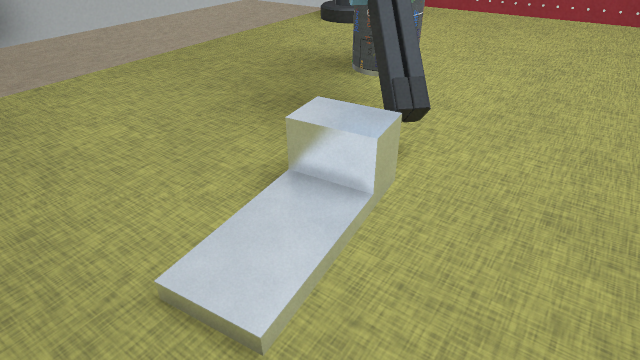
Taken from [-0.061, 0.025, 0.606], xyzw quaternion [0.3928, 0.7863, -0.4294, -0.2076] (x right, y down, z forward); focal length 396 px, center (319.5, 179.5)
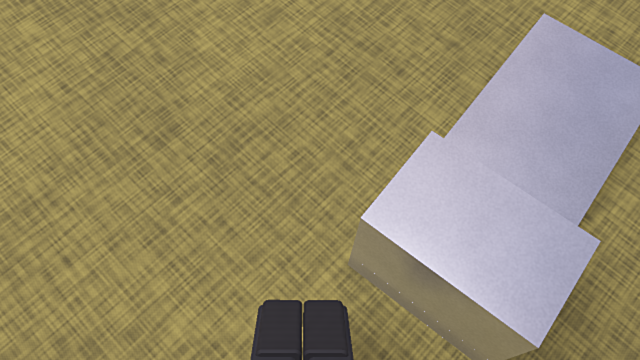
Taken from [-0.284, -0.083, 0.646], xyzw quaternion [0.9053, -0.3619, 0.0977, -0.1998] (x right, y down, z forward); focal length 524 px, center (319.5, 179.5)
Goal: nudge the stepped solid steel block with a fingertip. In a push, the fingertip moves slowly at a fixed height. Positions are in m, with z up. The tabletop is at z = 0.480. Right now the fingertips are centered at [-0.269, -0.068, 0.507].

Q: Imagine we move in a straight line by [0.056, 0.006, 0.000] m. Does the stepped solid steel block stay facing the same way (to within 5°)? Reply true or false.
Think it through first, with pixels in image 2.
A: The push goes from [302, 337] to [426, 186].
In image 2, it goes mostly up.
The center of mass is at [496, 199]. Projected to the push's height, it's at [510, 182].
The push's line passes left of the center of mass.
Pushing up, left of the center of mass, turns it clockwise.
Answer: false

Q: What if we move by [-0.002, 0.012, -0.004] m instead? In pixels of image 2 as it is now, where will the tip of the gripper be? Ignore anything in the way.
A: [265, 313]

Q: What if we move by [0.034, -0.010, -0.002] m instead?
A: [418, 277]

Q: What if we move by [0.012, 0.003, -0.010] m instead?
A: [324, 304]

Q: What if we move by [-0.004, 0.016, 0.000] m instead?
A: [249, 304]
